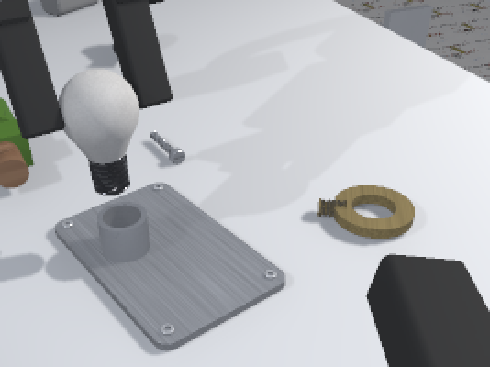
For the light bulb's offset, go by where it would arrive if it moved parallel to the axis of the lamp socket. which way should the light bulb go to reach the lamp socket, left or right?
right
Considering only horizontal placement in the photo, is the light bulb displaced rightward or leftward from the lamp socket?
It's displaced leftward.
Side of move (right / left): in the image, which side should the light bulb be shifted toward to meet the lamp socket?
Right
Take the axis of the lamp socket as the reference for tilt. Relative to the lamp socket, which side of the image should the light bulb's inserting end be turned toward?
Left
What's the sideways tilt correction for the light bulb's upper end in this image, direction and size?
Right, 2°
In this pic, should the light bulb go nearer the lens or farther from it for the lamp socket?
Nearer
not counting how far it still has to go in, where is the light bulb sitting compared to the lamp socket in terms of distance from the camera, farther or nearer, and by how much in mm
farther, 4 mm
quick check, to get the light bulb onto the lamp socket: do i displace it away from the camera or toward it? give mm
toward the camera, 4 mm
